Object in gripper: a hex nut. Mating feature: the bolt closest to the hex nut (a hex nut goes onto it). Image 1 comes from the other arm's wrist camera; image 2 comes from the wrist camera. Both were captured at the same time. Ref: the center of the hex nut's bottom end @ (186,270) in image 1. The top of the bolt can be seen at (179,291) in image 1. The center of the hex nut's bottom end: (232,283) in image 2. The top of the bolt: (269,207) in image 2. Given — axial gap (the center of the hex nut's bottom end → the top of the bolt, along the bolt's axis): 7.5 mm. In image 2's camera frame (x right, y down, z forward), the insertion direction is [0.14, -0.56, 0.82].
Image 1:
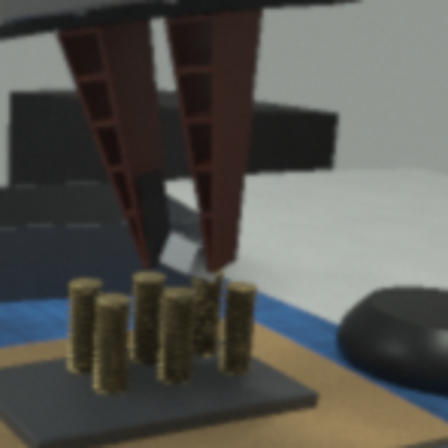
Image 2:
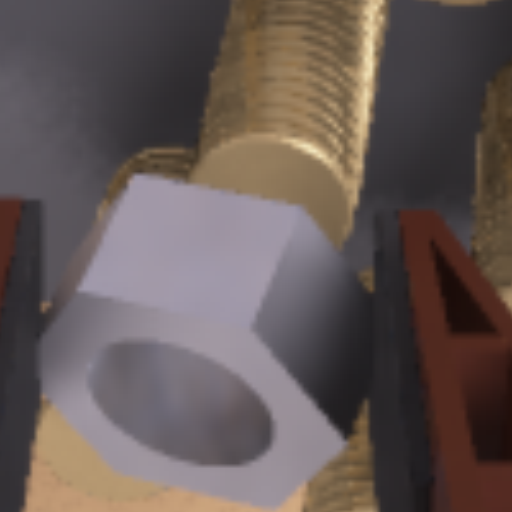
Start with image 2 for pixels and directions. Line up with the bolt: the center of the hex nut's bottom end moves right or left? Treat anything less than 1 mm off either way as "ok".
right
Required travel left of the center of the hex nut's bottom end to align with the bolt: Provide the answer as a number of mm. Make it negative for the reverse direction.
-1.3
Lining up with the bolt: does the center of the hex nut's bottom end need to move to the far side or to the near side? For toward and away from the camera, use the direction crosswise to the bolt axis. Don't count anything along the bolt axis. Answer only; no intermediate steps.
near side
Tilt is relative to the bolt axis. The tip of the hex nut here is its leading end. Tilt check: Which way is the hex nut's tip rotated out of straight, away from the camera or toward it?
The tip is rotated 17° toward the camera.
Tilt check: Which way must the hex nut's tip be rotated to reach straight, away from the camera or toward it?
The tip must be rotated 17° away from the camera.
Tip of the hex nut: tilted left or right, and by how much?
Right by 9°
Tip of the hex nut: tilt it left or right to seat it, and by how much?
Left by 9°
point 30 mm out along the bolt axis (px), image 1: (185,205)
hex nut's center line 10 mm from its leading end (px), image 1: (197,243)
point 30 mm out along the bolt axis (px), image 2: (207,500)
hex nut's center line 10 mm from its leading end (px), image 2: (180,402)
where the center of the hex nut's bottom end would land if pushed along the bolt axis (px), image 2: (246,219)
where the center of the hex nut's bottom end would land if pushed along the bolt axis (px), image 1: (185,291)
